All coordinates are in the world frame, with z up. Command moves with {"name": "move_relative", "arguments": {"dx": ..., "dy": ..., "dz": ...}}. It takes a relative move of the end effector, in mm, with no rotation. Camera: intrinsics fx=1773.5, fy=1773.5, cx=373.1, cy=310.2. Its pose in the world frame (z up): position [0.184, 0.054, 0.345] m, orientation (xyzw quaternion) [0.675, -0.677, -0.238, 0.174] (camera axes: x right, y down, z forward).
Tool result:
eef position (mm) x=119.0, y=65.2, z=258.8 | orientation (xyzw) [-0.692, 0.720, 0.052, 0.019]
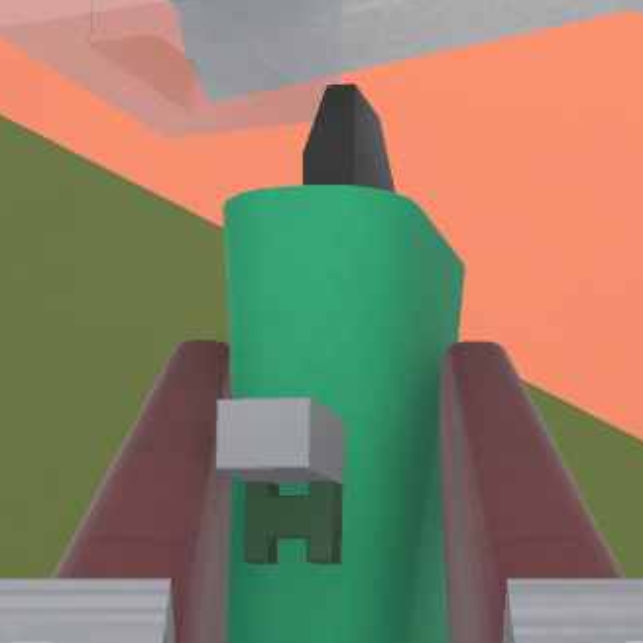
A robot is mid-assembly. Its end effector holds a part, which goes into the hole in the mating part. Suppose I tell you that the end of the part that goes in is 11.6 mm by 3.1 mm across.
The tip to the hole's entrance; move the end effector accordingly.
{"name": "move_relative", "arguments": {"dx": 3.2, "dy": 10.5, "dz": 3.2}}
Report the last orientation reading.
[-0.692, 0.720, 0.052, 0.019]
